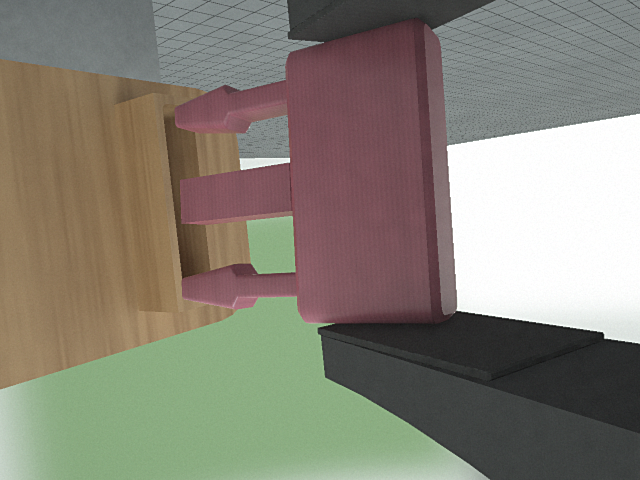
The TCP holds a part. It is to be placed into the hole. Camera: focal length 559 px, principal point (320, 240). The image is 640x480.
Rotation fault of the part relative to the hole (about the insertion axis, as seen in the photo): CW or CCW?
CW

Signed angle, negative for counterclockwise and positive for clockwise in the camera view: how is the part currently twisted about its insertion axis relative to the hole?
7°

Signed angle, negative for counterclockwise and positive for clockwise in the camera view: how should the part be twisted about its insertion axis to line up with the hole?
-7°

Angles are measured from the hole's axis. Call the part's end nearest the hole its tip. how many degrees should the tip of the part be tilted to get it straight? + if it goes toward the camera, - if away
-7°

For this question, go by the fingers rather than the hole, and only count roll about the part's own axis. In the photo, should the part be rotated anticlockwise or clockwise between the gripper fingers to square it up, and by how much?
It should be rotated 7° anticlockwise between the fingers.

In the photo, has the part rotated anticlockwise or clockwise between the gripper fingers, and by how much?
It has rotated 7° clockwise between the fingers.

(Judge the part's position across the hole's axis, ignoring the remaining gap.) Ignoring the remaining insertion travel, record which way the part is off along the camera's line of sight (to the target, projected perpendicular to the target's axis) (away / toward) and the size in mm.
Toward, 6.6 mm

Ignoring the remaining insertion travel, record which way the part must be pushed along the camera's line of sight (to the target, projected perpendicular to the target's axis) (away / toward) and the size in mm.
Away, 6.6 mm
